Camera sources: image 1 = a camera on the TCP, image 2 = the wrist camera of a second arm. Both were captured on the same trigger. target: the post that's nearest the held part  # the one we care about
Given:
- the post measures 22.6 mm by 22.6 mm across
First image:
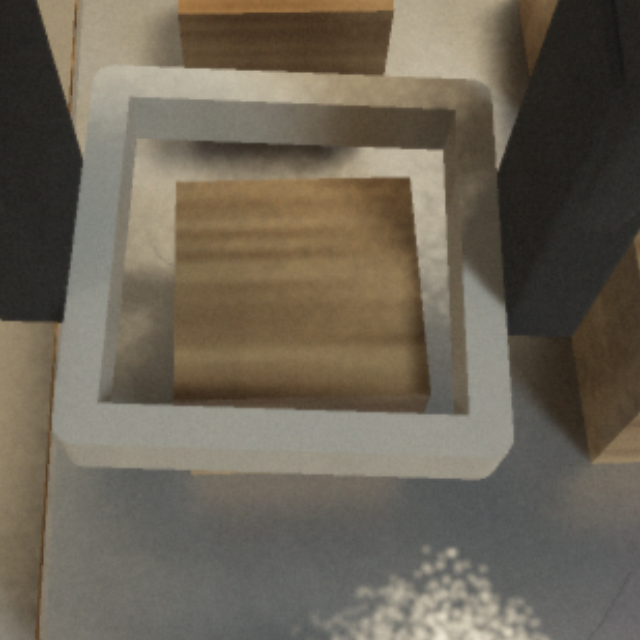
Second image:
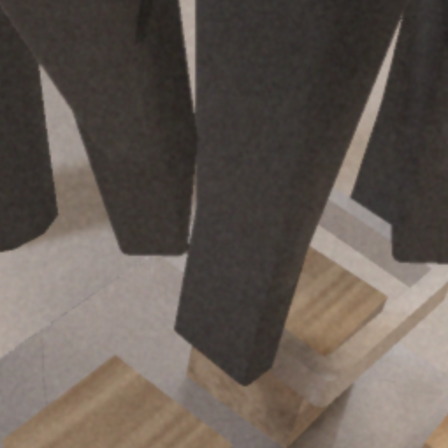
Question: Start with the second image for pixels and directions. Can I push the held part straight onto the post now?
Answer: No. Twist the held part 3° counterclockwise, as seen from its tail end. Then slide it straight on.

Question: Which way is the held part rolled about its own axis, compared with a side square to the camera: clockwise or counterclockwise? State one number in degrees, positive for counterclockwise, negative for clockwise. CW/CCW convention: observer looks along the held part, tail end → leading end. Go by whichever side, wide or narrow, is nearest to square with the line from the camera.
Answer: -28
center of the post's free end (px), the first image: [297, 283]
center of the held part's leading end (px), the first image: [286, 280]
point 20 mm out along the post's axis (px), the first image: [304, 157]
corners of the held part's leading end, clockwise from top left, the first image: [104, 107], [477, 122], [497, 481], [62, 467]
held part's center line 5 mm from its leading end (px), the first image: [288, 254]
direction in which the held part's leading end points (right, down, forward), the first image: [-0.03, 0.39, 0.92]
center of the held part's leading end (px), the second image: [302, 287]
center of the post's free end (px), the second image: [298, 292]
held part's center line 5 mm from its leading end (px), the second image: [308, 265]
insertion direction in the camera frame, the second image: [-0.21, 0.71, 0.68]
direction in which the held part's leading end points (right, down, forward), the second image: [-0.19, 0.70, 0.68]
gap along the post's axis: 0.6 mm
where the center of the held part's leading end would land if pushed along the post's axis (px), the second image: [301, 289]
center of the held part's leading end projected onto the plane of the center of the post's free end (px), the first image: [286, 283]
